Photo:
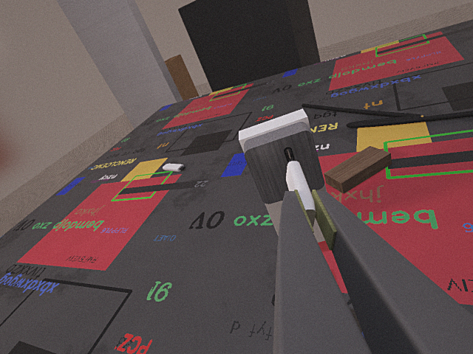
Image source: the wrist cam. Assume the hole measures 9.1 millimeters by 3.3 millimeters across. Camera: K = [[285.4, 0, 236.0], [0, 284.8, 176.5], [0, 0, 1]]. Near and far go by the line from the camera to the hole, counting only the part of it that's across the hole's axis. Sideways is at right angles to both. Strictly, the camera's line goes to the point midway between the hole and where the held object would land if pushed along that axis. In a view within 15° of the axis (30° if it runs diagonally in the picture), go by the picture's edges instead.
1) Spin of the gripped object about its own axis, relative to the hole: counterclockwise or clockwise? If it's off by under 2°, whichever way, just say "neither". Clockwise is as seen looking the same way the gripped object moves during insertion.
Clockwise

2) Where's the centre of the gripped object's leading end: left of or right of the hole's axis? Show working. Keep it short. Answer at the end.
Tip at [290, 165], hole at [289, 154]
Gap along the axis ≈ 11.1 mm
Pushed straight in, it lands at [287, 156]
Its miss has a component of 2.0 px left
Scale that way ≈ 1.69 px/mm
Offset = 2.0 / 1.69 = 1.2 mm
Answer: Left

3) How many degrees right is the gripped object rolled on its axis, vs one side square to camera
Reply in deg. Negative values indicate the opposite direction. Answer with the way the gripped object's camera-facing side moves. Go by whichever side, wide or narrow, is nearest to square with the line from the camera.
+21

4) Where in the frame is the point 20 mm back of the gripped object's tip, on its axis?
[296, 184]

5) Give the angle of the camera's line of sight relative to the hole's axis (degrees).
29

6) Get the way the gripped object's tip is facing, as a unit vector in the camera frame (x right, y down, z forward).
[0.00, -0.53, 0.85]

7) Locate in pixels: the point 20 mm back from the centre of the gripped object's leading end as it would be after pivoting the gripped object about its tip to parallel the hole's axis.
[296, 184]
